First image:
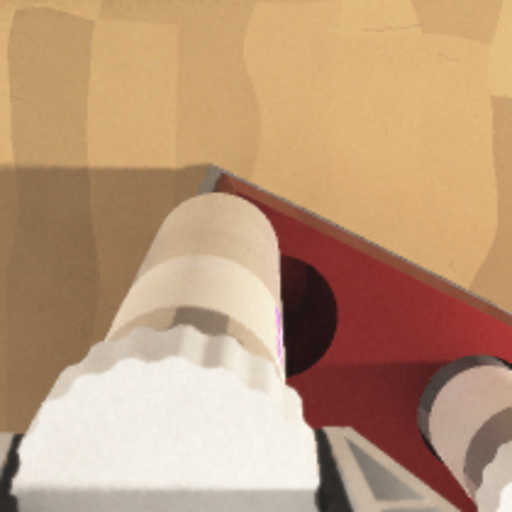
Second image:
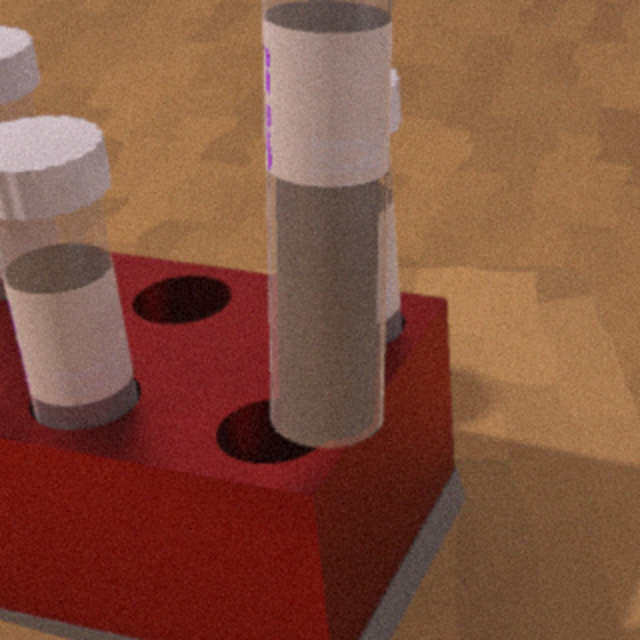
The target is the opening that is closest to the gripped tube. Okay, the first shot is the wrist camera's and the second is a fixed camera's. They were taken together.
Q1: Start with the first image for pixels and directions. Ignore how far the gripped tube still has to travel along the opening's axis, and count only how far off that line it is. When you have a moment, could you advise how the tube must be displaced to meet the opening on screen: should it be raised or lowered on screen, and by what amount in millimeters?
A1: Lowered, 15.5 mm
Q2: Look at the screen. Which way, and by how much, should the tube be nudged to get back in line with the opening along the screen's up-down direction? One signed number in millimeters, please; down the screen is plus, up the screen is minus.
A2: +15.5 mm
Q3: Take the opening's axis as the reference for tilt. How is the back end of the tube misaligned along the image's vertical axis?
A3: Tilted down
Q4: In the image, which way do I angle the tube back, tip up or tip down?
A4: Tip down
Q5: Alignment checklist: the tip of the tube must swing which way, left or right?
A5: left
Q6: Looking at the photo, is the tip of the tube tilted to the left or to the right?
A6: To the right.
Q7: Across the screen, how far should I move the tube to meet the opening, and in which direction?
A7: 12.7 mm to the right
